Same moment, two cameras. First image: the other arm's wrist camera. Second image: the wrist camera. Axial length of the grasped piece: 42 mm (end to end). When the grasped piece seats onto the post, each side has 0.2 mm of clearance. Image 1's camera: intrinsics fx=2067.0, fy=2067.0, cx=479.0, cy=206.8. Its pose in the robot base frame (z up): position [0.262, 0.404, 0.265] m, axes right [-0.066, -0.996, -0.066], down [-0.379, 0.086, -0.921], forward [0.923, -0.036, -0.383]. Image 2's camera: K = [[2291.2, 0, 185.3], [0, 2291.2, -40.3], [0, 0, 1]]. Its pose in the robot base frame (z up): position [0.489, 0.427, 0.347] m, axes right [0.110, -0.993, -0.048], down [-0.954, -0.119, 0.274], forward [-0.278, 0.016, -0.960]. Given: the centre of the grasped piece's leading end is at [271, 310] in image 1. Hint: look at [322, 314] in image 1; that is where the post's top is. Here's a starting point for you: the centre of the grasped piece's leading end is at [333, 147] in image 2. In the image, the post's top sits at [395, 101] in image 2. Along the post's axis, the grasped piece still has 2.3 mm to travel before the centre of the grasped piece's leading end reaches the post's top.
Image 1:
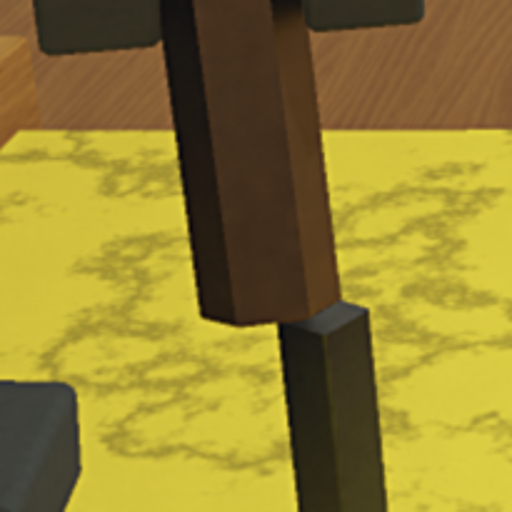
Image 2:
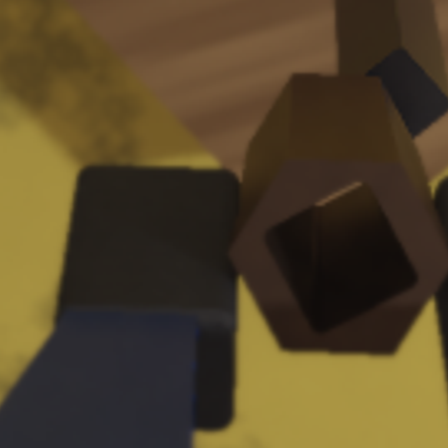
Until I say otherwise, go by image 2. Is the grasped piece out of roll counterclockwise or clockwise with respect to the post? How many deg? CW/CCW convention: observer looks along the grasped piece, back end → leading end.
13° clockwise
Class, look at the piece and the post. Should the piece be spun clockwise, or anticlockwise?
anticlockwise
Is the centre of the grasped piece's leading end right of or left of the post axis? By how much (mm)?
4.9 mm left
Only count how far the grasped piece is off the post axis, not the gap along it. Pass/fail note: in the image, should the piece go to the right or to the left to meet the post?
To the right
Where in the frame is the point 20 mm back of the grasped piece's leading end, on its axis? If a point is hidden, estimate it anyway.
[336, 193]
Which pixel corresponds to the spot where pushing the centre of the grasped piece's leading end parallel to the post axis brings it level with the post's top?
[332, 136]
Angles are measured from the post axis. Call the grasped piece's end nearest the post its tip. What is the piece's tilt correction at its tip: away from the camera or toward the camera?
The tip needs 12° toward the camera.
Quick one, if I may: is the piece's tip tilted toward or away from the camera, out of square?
Away
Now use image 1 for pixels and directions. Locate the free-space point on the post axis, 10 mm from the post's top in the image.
[311, 213]
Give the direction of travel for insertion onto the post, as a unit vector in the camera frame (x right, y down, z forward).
[0.07, 0.92, 0.38]
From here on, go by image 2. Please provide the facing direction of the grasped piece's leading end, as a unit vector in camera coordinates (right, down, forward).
[0.05, -0.07, 1.00]
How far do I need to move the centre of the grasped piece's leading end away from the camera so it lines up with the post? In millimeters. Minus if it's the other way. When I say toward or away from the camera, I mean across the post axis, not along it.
-2.4
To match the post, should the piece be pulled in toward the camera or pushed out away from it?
Pulled in
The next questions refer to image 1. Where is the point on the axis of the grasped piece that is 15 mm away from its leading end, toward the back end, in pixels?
[249, 145]
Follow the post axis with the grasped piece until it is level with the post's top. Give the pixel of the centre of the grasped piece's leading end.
[274, 334]
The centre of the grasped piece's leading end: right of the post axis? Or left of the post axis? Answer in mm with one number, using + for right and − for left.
-4.5
